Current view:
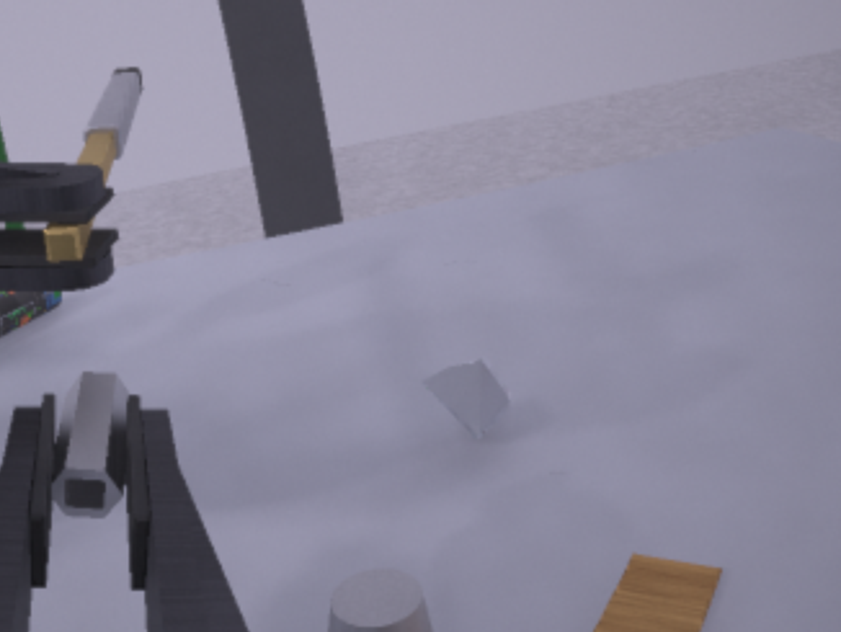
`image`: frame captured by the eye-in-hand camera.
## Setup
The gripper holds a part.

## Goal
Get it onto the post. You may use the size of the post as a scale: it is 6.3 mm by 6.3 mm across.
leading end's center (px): (99, 395)
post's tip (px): (62, 246)
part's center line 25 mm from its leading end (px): (86, 481)
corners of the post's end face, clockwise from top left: (46, 233), (75, 231), (78, 258), (50, 260)
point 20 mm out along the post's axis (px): (44, 292)
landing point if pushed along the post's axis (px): (99, 393)
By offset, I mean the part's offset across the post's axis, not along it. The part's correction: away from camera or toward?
Toward the camera.
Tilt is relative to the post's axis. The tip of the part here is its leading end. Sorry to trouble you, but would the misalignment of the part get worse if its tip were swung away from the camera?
No
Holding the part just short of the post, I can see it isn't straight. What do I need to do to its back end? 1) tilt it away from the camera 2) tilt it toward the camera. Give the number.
2
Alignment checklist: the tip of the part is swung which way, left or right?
left
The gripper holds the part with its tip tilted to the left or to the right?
The tip is tilted to the left.
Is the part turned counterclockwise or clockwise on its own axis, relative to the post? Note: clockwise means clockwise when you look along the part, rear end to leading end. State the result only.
clockwise
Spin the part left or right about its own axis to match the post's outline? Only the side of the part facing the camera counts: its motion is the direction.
left
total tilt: 5 degrees
